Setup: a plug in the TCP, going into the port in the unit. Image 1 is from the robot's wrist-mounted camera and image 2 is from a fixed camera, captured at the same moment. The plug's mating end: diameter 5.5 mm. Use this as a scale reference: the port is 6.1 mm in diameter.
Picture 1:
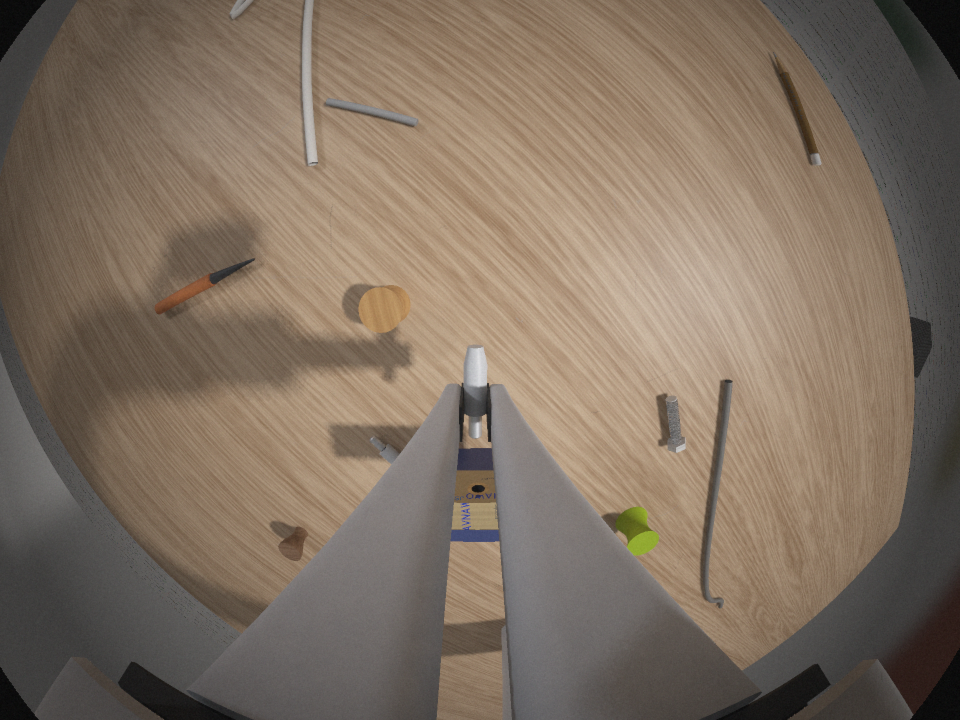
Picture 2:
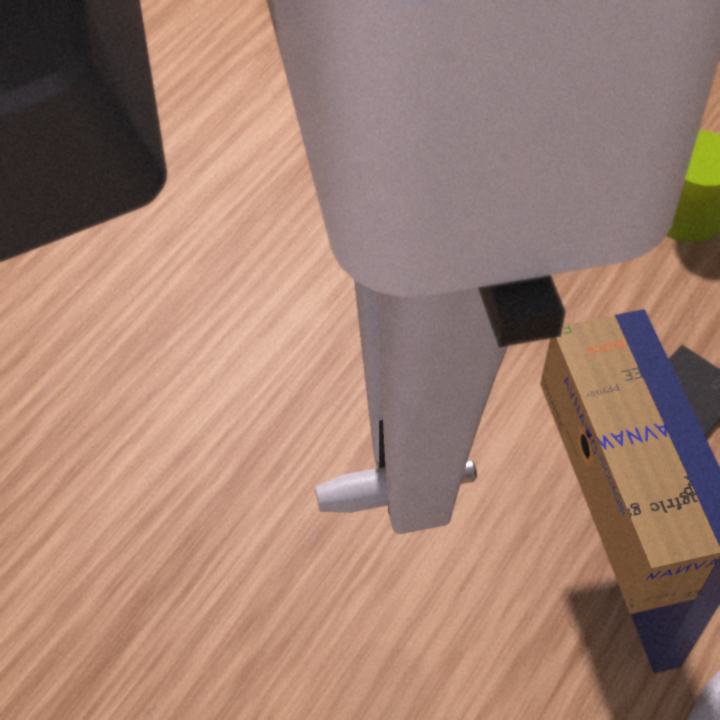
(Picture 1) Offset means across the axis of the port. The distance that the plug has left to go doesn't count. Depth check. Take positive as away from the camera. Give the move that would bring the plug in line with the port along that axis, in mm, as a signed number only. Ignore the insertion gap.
+1
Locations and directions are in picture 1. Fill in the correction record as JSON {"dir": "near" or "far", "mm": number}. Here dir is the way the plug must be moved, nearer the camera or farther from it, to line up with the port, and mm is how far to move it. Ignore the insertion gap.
{"dir": "far", "mm": 1}
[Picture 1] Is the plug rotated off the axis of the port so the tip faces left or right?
left
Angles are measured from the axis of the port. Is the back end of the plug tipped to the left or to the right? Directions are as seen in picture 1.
right
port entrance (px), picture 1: (478,488)
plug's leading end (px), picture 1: (475,436)
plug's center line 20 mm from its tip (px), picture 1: (475,390)
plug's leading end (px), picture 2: (475,469)
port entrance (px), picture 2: (585,446)
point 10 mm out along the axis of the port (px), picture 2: (545,454)
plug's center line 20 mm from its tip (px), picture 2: (391,485)
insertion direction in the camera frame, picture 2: [0.97, -0.19, 0.13]
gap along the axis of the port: 28 mm
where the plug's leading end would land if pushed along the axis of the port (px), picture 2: (586,445)
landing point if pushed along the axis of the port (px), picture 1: (476,490)
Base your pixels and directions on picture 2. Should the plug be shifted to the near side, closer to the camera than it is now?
No
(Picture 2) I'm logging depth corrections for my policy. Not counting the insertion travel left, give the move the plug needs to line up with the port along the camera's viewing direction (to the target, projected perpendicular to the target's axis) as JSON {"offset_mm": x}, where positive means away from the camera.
{"offset_mm": 1}
